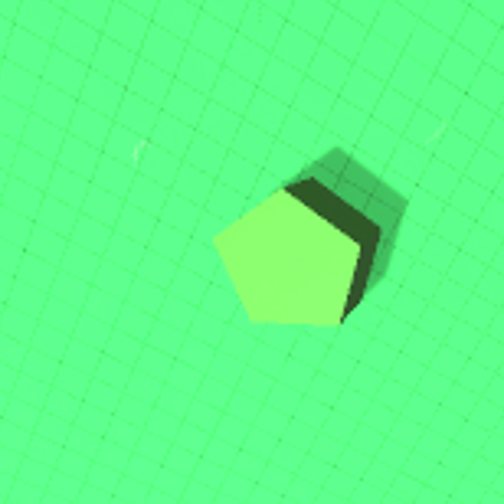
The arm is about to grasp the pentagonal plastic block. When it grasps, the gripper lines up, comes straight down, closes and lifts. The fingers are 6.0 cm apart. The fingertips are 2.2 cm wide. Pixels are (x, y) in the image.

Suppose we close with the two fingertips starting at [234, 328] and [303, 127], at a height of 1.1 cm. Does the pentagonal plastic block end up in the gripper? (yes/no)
yes
